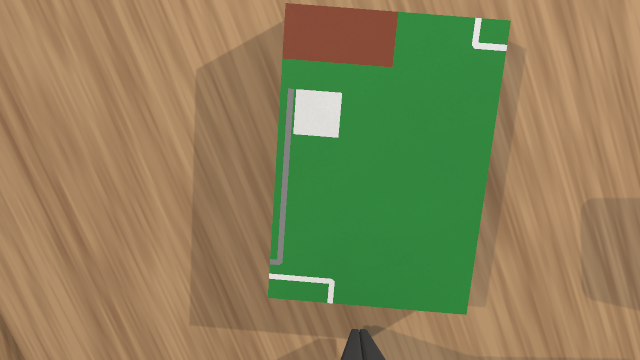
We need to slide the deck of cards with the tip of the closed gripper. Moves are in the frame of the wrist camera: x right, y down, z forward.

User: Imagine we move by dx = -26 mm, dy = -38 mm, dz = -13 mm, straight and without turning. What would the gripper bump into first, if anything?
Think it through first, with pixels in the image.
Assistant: Path of the gripper's tip: (358, 346) to (279, 243)
Height above the table: 6 mm to 12 mm
After 18 mm, a finger hits the deck of cards at (342, 302).
Answer: The deck of cards

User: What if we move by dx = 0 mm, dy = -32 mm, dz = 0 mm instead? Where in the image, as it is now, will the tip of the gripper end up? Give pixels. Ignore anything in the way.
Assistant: (358, 254)

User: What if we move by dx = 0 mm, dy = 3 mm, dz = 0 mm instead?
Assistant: (358, 354)
